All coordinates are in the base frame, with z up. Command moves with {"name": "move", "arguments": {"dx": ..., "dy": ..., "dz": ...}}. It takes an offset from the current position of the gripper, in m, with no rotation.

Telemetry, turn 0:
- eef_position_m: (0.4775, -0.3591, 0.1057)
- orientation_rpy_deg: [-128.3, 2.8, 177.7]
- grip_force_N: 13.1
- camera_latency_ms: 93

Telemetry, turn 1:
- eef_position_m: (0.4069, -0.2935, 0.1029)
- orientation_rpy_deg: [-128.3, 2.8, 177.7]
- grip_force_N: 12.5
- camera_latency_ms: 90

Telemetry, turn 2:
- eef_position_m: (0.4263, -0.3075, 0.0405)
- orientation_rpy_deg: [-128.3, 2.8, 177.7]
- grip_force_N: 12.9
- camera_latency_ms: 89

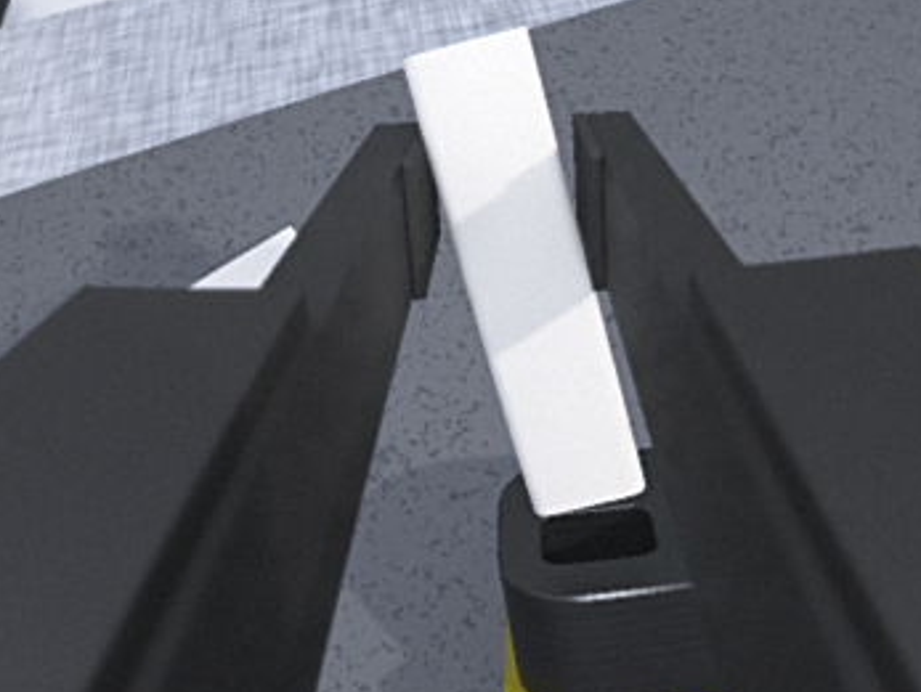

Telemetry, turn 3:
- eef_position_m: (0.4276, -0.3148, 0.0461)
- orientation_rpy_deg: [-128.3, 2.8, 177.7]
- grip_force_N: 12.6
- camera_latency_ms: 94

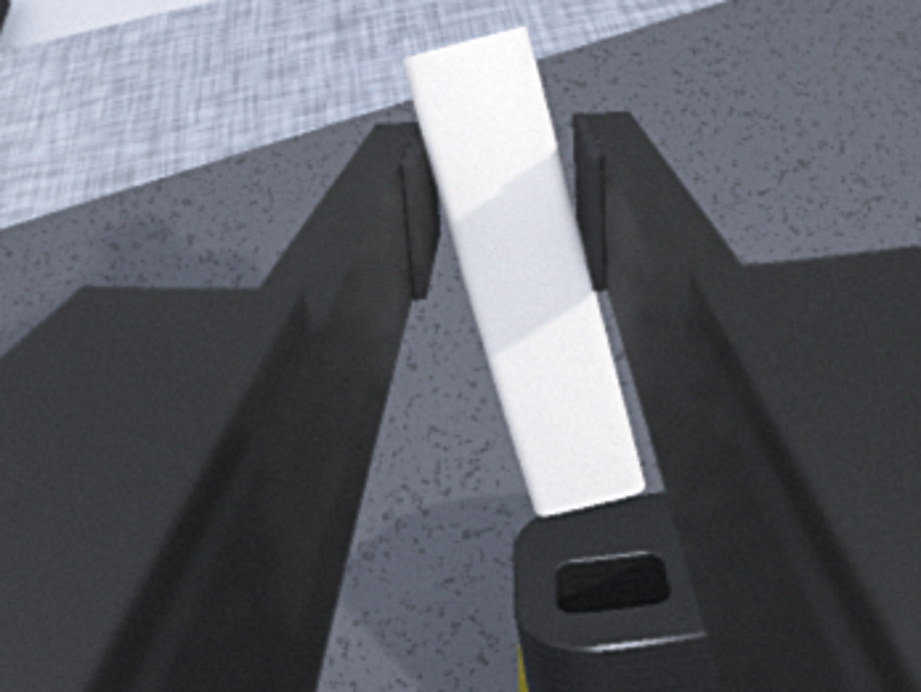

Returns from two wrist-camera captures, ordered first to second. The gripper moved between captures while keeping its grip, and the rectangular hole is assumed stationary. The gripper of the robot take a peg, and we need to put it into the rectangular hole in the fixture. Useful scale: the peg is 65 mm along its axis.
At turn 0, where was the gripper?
(0.4775, -0.3591, 0.1057)
